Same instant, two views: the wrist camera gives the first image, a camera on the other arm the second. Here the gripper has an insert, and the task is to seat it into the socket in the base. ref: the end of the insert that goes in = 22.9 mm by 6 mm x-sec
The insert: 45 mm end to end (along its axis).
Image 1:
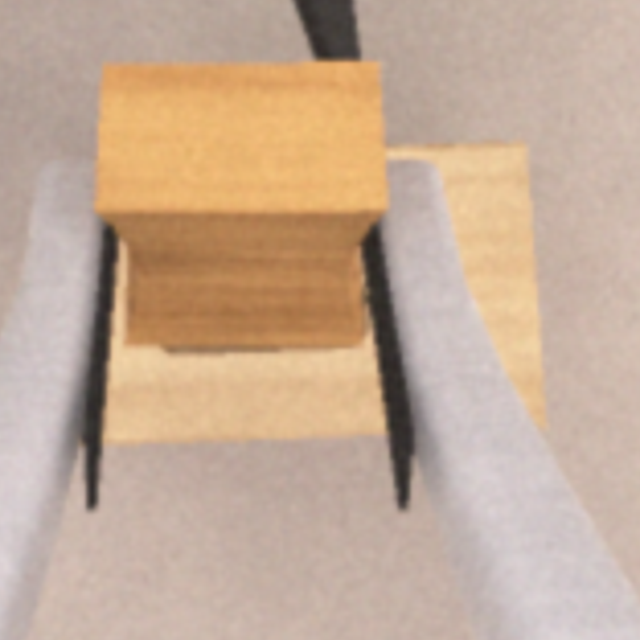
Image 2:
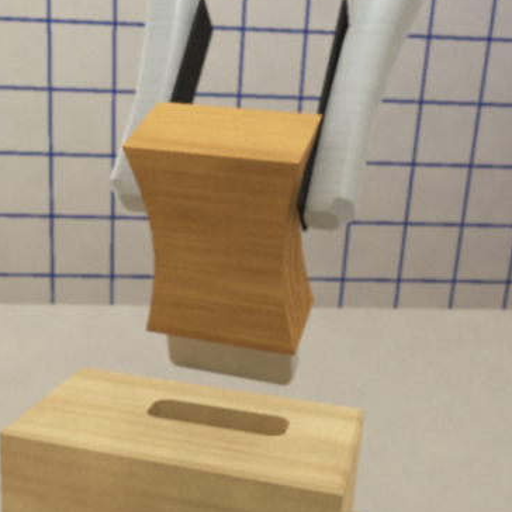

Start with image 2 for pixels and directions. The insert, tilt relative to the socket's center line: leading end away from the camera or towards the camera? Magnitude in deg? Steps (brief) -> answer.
If it were straight, the insert would be seen about 70° from end-on
It's seen about 48° from end-on
Its back end leans 70 - 48 = 22° towards the camera, so its leading end points away from the camera
Answer: 22° away
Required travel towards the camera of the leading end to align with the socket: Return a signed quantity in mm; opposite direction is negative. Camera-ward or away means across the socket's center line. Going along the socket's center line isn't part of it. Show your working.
Leading end at (232, 365), socket at (217, 416)
Gap along the axis ≈ 10.5 mm
Pushed straight in, it lands at (229, 418)
Its miss has a component of 1.1 px towards the camera
Scale that way ≈ 2.2 px/mm
Offset = 1.1 / 2.2 = 0.5 mm
Answer: -0.5
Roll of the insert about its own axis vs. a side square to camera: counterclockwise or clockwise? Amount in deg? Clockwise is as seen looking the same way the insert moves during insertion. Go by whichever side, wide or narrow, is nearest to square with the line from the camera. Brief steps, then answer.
Across its leading end, its midline runs from (176, 354) to (292, 375)
Square to the camera, that would run from (172, 367) to (293, 362)
So it's rolled about 18° clockwise
Answer: 18° clockwise
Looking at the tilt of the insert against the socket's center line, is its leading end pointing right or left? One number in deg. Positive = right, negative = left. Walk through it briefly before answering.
Leading end at (232, 365)
30 mm back along its center line: (226, 222)
If it were straight, that would be at (243, 197)
The difference has a component of 14.7 px left
At about 6.2 px/mm, that's 14.7 / 6.2 = 2.4 mm
Its back end leans asin(2.4 / 30) = 5° that way, so its leading end points right
Answer: 5
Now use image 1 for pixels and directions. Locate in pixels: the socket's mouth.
(260, 313)
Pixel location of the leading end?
(243, 318)
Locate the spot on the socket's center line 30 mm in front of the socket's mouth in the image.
(270, 324)
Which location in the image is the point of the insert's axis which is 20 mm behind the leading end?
(242, 248)
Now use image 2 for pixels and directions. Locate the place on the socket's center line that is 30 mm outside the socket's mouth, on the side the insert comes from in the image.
(226, 257)
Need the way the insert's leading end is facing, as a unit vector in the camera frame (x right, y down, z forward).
[0.08, 0.76, 0.64]
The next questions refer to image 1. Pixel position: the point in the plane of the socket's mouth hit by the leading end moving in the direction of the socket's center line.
(241, 314)
